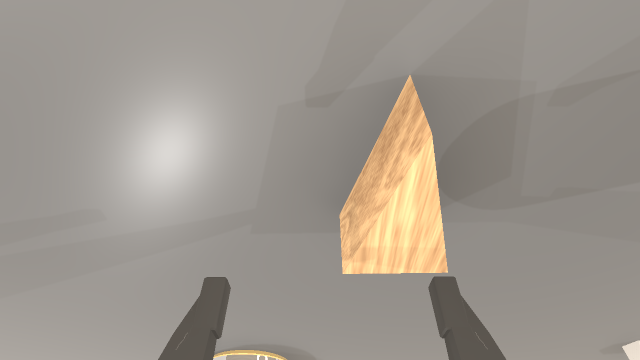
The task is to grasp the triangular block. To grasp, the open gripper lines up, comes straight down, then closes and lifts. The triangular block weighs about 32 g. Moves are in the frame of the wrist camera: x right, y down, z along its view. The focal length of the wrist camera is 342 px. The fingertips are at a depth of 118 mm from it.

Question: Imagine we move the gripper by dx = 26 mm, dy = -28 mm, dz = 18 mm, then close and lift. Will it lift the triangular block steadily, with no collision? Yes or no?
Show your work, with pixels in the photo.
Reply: Open fingertips: (305, 198) and (480, 197)
Their height above the table: 16 mm
Way in: clear.
The fingers overlap it by 16 mm from their tips.
Width at the pads: 27 mm
Once gripped, the pads press on it about 15° from head-on.
Weight: about 32 g
Center of mass: (397, 206), 5 mm horizontally from the middle of where it's gripped
The pads can hold that.
Answer: Yes
